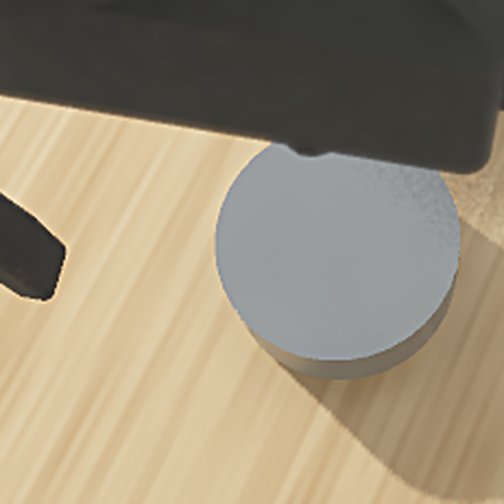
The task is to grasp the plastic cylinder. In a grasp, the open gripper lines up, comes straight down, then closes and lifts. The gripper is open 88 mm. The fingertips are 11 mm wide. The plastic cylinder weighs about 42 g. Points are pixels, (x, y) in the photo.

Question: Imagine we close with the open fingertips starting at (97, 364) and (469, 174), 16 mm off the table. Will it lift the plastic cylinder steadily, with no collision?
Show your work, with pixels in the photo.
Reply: Way in: clear.
The fingers overlap it by 7 mm from their tips.
Width at the pads: 50 mm
Once gripped, the pads press on it head-on.
Weight: about 42 g
Center of mass: (340, 252), 1 mm horizontally from the middle of where it's gripped
The pads can hold that.
Answer: Yes
